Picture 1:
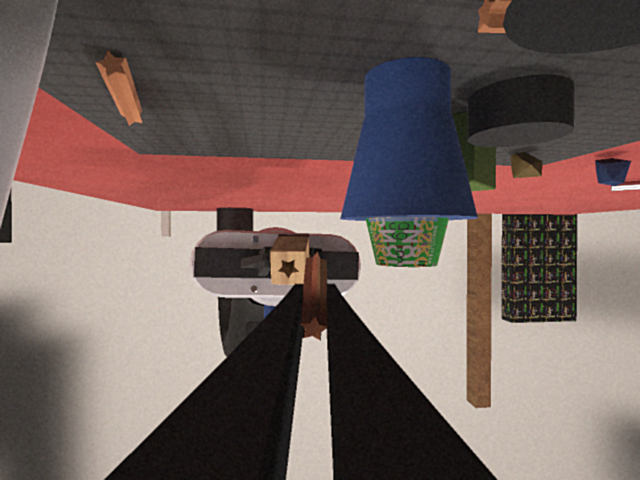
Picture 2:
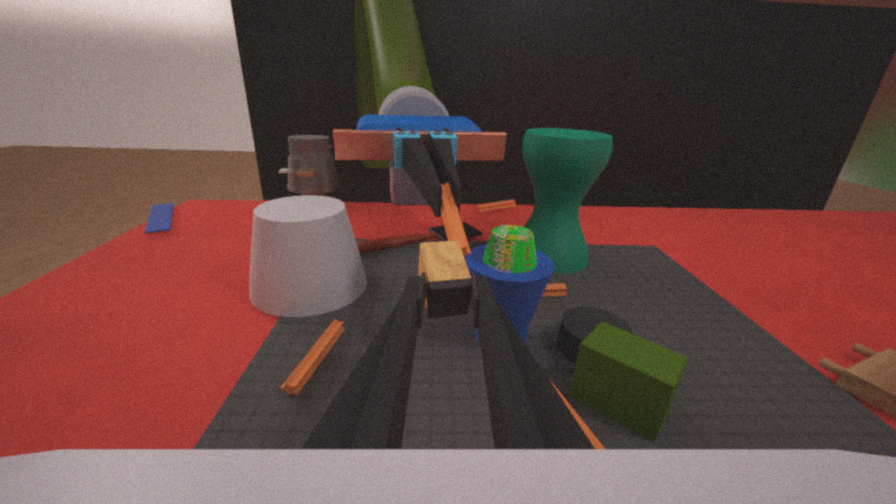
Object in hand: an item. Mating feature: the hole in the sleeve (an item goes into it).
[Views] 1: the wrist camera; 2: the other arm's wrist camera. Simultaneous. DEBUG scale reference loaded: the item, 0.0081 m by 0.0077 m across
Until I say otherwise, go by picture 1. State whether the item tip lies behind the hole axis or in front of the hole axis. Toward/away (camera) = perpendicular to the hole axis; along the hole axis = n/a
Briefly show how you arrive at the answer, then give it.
Picture 1: tip at (315,261), hole at (288,268)
Picture 2: tip at (461,252), hole at (437,256)
Let g be the gap along the axis, d the offset away from picture 1's camera, and s the offset to the right in picture 1
s ≈ 10.2 mm
In picture 1 it looks -5.6 mm out along the axis: 0.39 g + 0.92 d - 0.08 s = -5.6
In picture 2 it looks -1.4 mm out along the axis: 0.69 g + 0.73 d - 0.02 s = -1.4
Solving: g = 6.8 mm, d = -8.1 mm
So: in front
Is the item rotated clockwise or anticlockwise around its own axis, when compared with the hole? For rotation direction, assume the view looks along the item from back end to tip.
anticlockwise
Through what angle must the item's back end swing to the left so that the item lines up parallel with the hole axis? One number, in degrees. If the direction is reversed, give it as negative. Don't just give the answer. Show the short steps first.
Tip at (315,261)
30 mm back along its center line: (314,296)
If it were straight, that would be at (310,295)
The difference has a component of 4.1 px to the right
At about 3.13 px/mm, that's 4.1 / 3.13 = 1.3 mm
Its back end leans asin(1.3 / 30) = 2° that way, so its tip points to the left
So: +2
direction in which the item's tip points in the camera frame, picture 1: [0.00, -0.31, 0.95]
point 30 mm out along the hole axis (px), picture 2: (425,211)
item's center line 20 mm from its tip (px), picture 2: (453,223)
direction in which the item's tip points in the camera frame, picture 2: [0.16, 0.66, -0.73]
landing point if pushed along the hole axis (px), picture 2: (465,264)
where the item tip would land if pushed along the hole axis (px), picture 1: (316,255)
